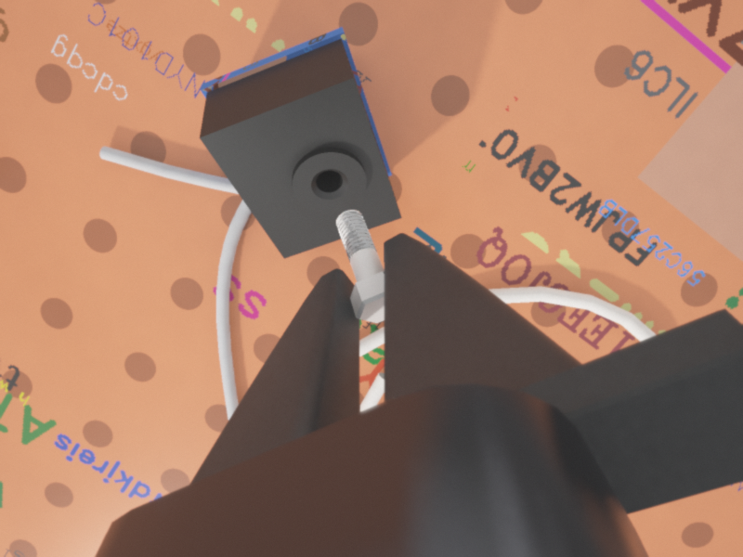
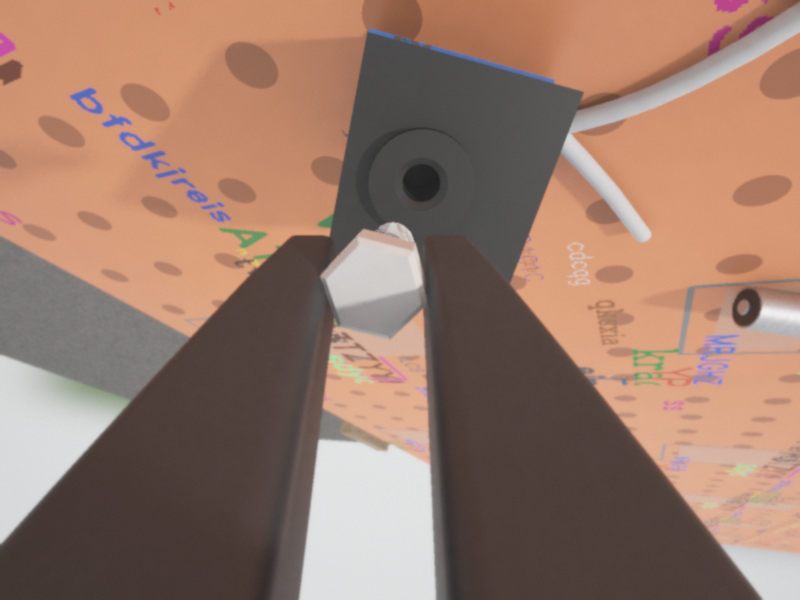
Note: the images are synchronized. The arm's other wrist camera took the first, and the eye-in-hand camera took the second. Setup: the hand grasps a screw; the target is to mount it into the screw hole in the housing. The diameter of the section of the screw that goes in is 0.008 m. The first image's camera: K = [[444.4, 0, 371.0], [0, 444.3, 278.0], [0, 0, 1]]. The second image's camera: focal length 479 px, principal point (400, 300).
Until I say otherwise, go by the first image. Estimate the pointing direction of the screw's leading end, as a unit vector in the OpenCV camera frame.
[-0.30, -0.78, 0.55]
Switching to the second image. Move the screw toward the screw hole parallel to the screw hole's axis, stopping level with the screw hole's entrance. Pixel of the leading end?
(394, 203)
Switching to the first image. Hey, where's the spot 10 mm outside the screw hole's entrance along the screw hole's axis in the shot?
(333, 203)
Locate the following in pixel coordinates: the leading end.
(349, 219)
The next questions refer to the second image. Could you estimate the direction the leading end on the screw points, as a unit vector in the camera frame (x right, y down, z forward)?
[0.06, -0.31, 0.95]
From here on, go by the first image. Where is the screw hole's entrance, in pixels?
(329, 184)
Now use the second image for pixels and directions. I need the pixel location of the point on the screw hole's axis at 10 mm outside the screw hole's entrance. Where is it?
(423, 196)
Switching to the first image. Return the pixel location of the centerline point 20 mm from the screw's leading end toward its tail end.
(369, 273)
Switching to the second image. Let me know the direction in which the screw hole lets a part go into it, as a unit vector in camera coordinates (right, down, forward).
[0.00, -0.46, 0.89]
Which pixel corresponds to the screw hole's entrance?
(421, 185)
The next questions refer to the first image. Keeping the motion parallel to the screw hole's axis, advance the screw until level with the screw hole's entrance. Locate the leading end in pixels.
(338, 165)
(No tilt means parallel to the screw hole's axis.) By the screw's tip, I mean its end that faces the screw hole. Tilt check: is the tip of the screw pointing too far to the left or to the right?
left
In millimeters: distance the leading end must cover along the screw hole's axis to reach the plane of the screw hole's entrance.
26.4 mm
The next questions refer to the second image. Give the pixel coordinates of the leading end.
(392, 242)
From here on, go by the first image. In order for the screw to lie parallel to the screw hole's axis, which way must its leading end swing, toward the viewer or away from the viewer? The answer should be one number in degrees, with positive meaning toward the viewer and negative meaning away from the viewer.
-6.5
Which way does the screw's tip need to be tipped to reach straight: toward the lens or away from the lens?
Away from the lens, by 6.5°.
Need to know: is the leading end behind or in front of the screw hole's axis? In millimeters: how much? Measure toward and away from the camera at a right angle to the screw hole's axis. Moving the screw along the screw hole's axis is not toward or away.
in front, 6.7 mm
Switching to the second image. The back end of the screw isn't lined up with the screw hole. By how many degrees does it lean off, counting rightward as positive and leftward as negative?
-3.7°
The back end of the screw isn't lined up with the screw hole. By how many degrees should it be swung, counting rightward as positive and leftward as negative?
+3.7°
